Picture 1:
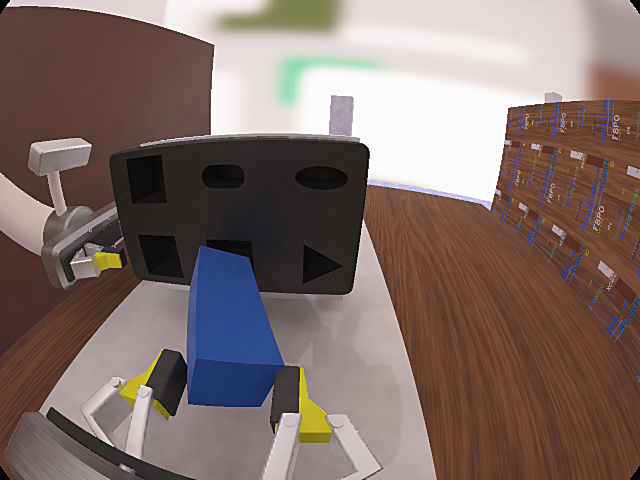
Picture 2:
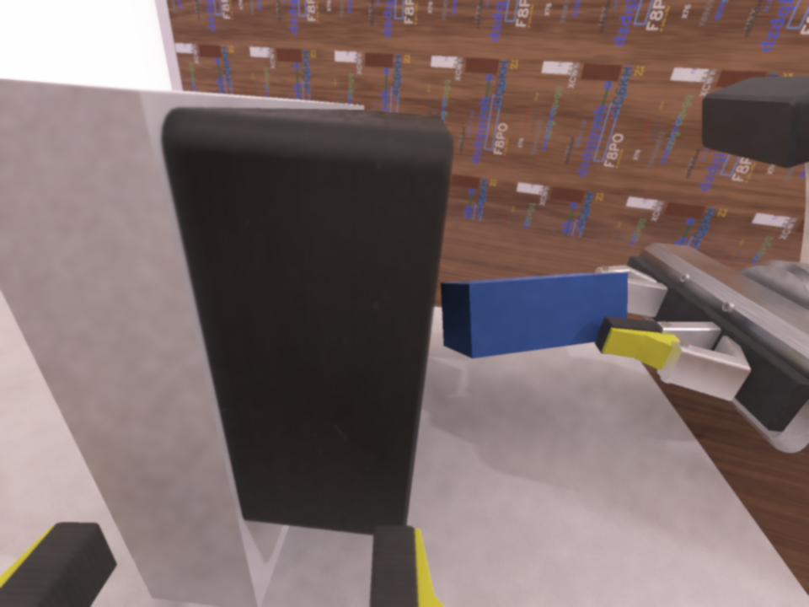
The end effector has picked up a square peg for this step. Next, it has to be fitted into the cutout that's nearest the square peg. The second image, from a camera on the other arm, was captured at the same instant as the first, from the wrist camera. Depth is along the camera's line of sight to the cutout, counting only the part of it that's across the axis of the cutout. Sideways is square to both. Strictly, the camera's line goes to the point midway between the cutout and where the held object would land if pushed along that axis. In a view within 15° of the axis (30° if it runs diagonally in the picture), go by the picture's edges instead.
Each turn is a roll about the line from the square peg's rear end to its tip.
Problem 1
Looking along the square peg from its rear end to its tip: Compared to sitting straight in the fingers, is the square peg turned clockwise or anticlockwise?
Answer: clockwise
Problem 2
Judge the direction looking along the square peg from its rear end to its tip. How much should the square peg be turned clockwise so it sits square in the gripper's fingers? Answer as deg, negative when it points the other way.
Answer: -23
